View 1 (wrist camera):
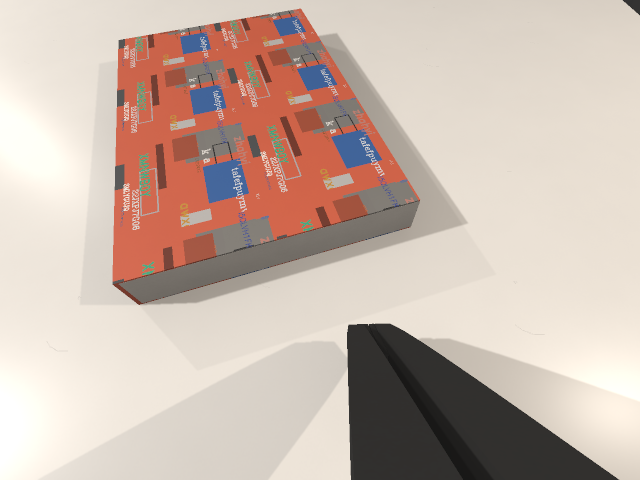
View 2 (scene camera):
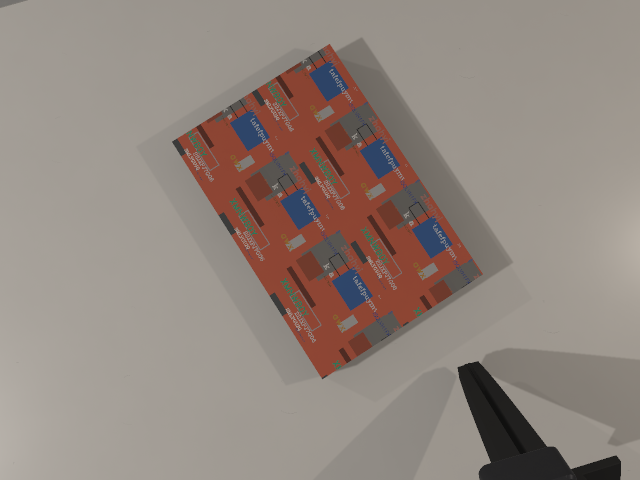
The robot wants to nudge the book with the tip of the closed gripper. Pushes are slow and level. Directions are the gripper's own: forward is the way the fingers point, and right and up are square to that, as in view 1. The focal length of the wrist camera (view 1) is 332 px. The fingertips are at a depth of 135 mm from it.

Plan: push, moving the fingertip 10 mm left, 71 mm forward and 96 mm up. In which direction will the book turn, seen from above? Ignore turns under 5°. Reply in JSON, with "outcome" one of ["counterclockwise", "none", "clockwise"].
{"outcome": "counterclockwise"}
